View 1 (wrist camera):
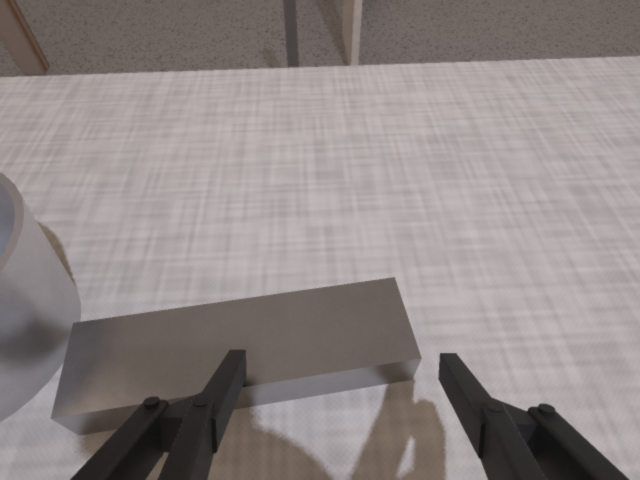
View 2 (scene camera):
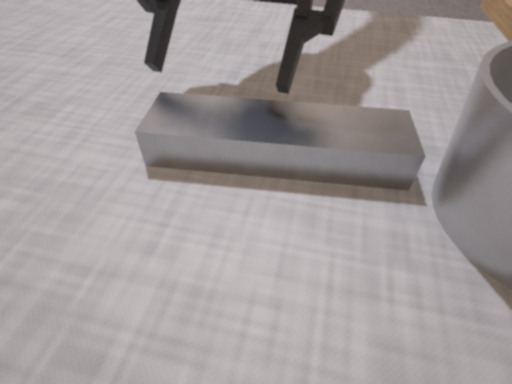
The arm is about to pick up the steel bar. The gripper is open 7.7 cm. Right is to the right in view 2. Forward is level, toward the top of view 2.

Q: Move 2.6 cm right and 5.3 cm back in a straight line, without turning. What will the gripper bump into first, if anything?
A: Nothing
